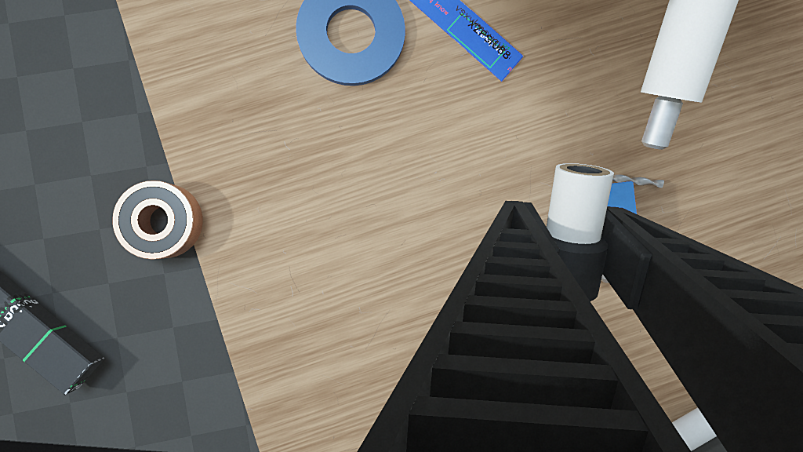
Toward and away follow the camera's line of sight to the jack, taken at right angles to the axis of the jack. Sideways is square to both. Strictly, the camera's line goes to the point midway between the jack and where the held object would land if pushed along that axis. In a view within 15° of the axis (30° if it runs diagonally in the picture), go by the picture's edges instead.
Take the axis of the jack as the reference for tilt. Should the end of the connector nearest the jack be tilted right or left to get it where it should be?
right

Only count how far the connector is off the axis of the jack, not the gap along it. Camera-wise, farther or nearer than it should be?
Farther

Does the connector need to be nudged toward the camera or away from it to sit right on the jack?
Toward it

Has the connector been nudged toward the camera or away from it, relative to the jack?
Away from it

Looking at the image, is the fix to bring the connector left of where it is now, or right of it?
The fix is to bring it left.
